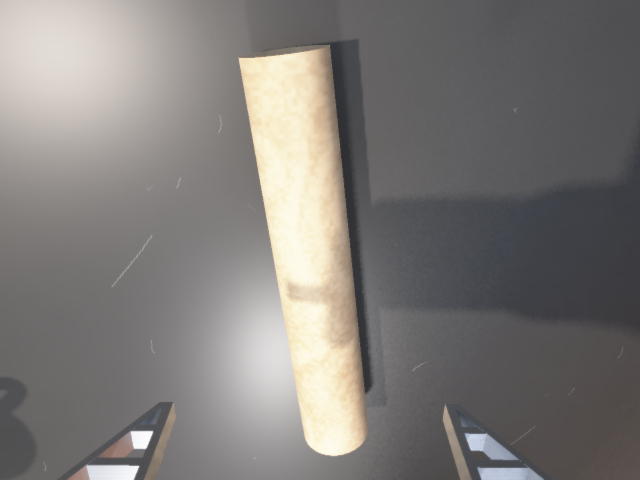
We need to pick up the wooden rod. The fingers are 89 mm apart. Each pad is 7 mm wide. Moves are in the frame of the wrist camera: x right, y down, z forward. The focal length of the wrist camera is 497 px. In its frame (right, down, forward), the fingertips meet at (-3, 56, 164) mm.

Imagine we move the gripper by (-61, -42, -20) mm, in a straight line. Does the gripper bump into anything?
No.

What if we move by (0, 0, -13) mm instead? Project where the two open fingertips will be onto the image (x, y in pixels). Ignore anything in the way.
(162, 423) and (454, 425)

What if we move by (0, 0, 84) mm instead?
(223, 352) and (402, 354)
